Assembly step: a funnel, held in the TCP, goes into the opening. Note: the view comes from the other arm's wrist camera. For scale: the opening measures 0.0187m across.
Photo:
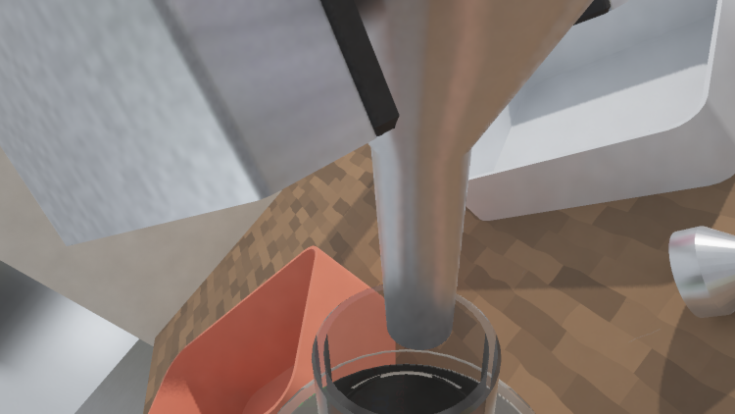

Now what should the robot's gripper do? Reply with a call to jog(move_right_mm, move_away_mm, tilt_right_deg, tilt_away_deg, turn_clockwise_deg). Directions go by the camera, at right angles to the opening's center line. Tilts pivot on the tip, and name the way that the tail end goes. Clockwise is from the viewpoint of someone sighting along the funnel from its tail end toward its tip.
jog(-1.5, -1.7, 0, 0, 0)
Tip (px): (419, 324)
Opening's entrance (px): (406, 343)
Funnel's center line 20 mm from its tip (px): (421, 174)
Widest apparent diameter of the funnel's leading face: 65 px
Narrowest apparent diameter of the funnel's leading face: 49 px
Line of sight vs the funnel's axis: 44°
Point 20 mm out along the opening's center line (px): (406, 194)
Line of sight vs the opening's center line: 42°
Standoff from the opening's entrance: 1.4 mm
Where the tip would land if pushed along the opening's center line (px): (419, 332)
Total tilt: 1°
